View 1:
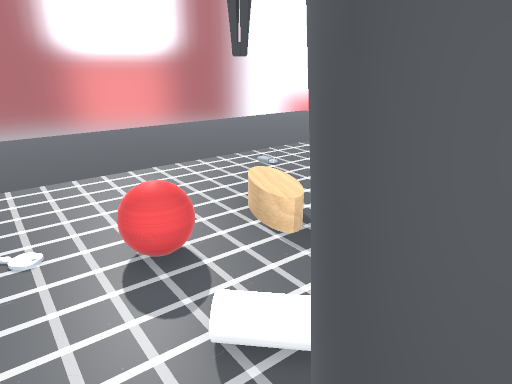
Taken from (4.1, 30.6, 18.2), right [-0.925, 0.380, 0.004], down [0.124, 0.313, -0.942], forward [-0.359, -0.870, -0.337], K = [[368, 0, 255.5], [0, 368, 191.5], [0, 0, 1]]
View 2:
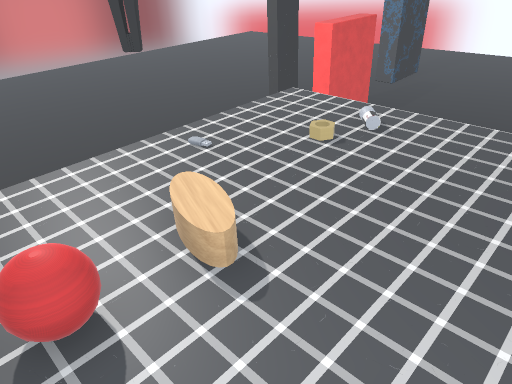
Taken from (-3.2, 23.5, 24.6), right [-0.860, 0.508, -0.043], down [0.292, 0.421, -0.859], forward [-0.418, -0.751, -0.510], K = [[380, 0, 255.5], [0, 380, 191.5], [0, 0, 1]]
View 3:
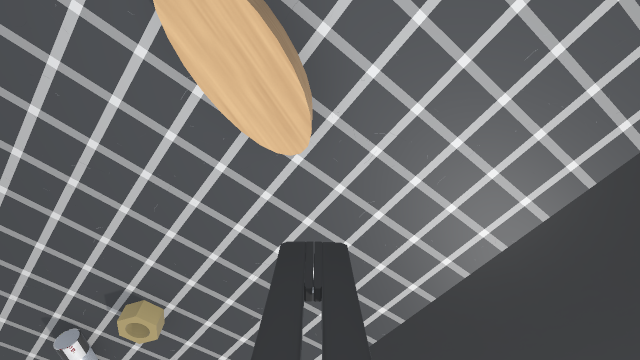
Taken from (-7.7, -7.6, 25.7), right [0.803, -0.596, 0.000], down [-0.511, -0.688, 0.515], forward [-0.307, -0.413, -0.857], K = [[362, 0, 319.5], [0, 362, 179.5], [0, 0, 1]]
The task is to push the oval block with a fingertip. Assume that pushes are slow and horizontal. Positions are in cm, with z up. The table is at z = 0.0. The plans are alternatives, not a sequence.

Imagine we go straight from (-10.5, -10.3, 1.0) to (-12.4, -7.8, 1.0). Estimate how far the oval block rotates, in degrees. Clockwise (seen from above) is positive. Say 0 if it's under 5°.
-17

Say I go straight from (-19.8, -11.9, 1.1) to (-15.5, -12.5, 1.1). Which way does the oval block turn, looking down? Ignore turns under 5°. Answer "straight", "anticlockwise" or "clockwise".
anticlockwise

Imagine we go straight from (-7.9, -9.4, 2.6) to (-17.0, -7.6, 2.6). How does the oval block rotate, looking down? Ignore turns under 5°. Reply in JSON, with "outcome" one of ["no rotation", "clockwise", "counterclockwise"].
{"outcome": "counterclockwise"}

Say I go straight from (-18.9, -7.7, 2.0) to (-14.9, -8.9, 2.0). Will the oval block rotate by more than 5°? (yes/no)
no

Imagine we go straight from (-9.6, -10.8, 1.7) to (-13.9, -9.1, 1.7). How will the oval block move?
It slides along with almost no turn.

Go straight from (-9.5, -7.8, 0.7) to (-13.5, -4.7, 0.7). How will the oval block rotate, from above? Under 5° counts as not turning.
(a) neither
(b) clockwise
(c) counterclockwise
c

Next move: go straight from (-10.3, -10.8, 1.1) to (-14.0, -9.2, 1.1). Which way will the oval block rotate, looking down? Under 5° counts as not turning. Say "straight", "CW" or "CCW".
straight

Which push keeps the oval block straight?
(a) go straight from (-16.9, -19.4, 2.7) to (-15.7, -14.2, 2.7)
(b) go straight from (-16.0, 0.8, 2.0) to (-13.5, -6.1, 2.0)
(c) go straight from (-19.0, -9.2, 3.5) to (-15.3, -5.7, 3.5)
(a)
